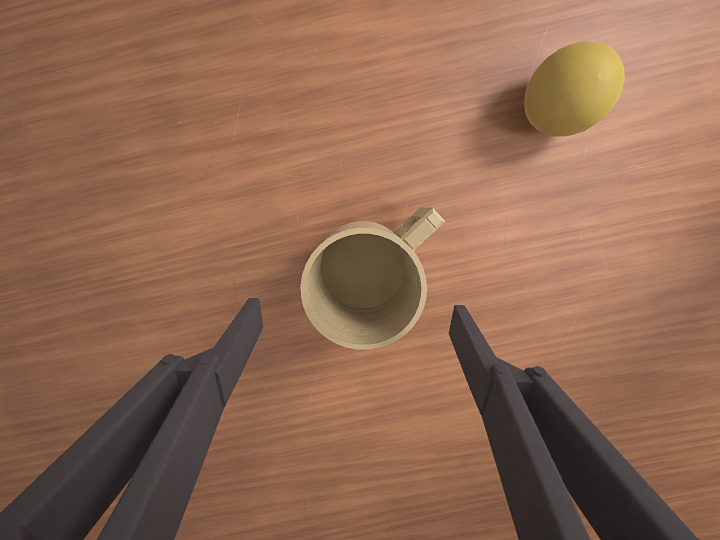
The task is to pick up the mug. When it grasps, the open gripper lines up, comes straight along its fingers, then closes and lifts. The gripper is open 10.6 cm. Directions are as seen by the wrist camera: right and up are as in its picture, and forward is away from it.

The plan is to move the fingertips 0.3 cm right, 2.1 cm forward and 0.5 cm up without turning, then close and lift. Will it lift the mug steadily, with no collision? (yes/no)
no

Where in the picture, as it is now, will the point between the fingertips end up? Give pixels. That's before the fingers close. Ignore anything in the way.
(362, 303)

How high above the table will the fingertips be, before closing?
7.7 cm
